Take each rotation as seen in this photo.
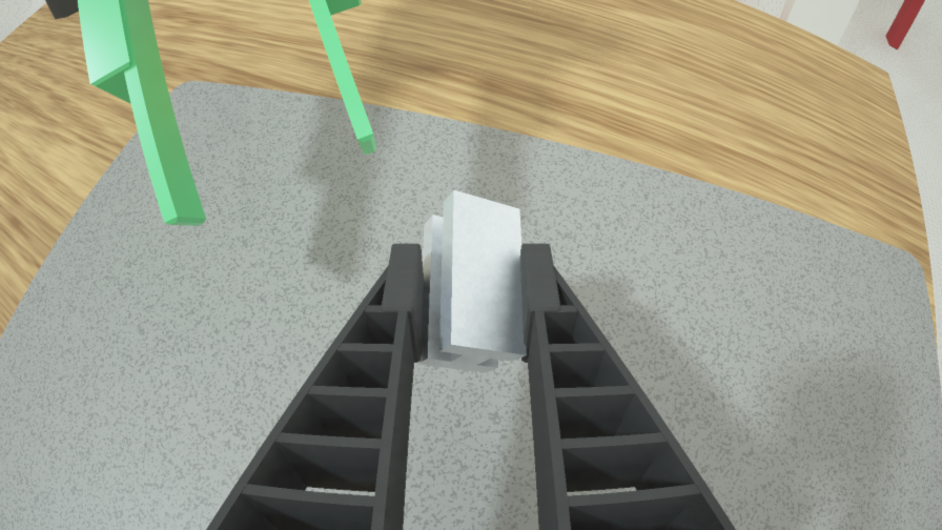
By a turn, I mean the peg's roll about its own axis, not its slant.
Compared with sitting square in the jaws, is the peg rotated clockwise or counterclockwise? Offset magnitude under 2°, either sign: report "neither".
clockwise

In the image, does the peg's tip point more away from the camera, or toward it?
away

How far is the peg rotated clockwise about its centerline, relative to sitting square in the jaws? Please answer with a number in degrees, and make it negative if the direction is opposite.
27
